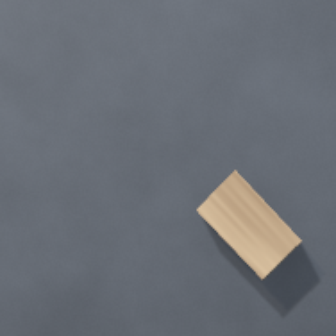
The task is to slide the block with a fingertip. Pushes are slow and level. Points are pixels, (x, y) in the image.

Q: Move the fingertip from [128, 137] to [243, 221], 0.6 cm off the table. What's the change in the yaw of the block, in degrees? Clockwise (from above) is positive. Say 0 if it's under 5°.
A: 0
